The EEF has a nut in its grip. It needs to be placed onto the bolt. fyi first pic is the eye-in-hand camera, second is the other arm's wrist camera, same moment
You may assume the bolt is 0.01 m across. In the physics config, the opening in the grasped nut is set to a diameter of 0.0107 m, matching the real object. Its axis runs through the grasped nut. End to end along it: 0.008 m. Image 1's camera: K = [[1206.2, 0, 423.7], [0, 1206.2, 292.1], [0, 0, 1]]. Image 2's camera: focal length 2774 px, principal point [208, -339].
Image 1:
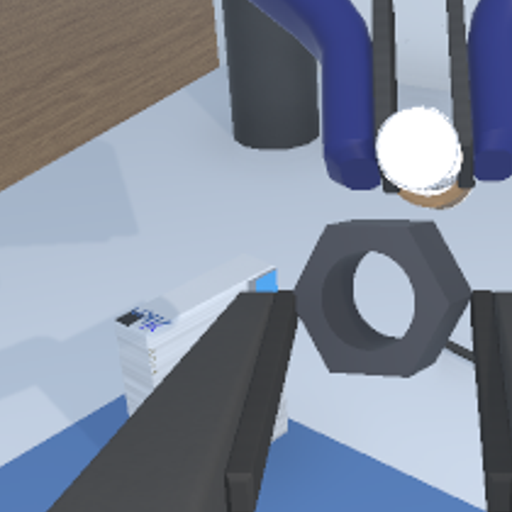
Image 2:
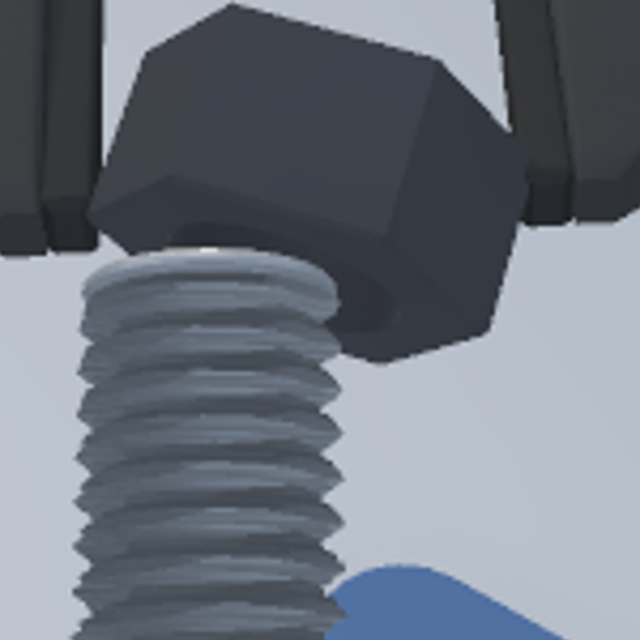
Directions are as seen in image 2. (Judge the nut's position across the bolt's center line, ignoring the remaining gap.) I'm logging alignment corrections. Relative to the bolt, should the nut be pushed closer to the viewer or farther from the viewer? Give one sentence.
It should be pushed closer to the viewer.

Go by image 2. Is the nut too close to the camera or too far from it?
Too far

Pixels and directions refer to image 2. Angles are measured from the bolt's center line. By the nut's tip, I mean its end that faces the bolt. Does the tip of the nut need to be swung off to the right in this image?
Yes.

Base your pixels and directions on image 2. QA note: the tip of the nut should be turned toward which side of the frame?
Right

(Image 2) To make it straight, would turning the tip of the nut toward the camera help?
No

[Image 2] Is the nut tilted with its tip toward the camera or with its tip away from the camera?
It's tilted 3.6° with its tip toward the camera.

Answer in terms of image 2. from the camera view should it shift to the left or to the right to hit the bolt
to the left
